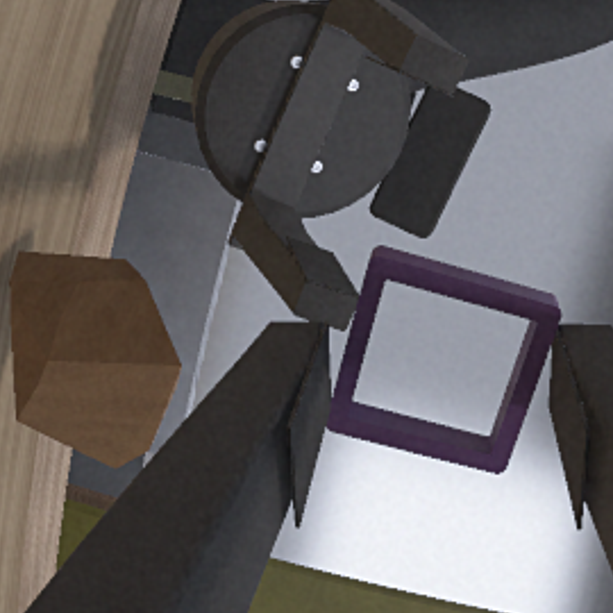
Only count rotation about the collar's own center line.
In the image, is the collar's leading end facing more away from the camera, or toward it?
Away
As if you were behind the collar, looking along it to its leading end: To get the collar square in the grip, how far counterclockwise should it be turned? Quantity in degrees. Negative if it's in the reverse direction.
16
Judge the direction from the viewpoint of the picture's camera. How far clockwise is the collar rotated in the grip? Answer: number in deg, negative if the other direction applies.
16
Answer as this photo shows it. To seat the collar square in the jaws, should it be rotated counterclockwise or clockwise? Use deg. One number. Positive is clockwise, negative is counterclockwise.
-16
